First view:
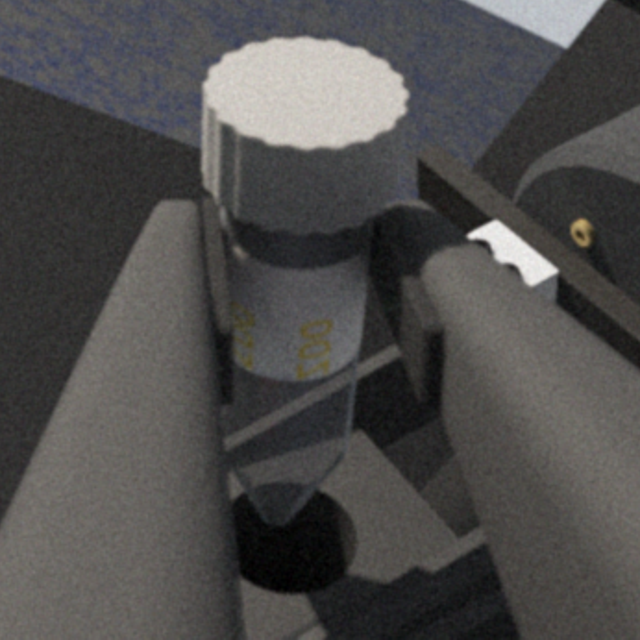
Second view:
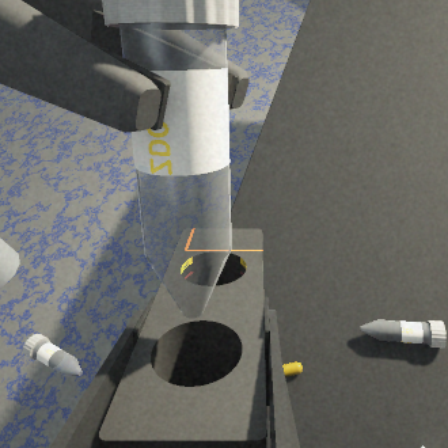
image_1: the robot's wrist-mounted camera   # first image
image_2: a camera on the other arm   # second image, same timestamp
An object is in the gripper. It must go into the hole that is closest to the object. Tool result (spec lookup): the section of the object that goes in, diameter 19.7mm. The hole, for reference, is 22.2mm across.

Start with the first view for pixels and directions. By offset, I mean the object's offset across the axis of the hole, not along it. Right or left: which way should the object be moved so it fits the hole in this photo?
right
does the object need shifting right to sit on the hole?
yes
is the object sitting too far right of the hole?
no
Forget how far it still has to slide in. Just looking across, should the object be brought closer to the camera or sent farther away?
farther away
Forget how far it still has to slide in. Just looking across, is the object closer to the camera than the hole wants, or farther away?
closer
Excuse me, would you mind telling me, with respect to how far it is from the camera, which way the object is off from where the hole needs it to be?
Too near the camera
